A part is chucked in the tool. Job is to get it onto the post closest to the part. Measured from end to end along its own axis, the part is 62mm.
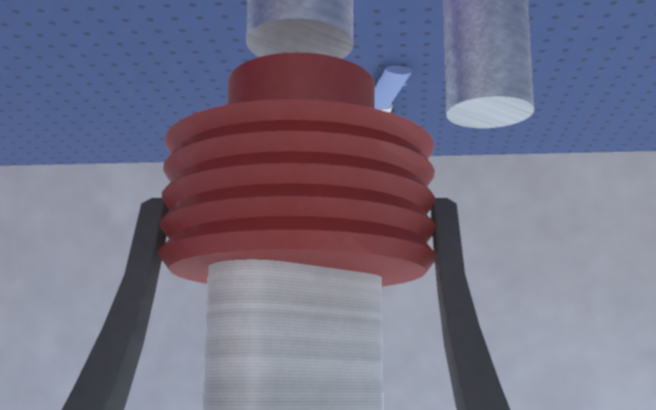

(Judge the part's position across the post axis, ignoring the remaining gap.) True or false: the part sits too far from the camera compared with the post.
True
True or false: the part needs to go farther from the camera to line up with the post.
False
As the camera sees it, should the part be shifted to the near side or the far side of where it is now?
the near side
